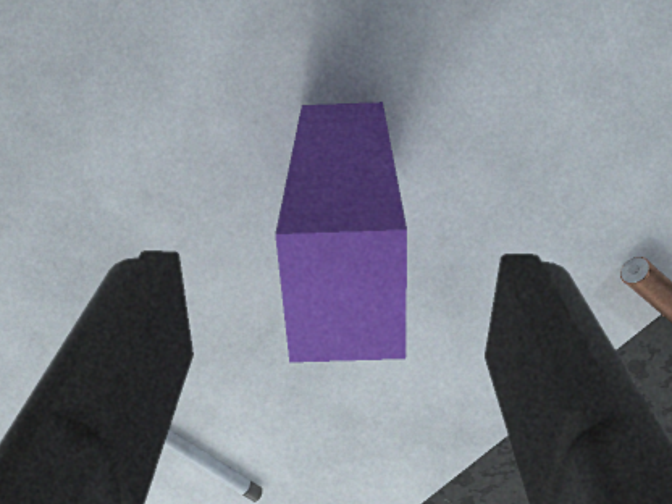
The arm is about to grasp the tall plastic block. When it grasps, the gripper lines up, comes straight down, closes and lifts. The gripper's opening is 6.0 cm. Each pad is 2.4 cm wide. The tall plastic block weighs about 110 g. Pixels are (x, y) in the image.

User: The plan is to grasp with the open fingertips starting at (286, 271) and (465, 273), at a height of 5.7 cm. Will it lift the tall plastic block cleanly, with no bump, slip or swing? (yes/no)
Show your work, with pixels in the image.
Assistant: Way in: clear.
The fingers overlap it by 3.7 cm from their tips.
Width at the pads: 3.2 cm
Once gripped, the pads press on it head-on.
Weight: about 110 g
Center of mass: (344, 209), 1.7 cm horizontally from the middle of where it's gripped
The pads can hold that.
Answer: yes
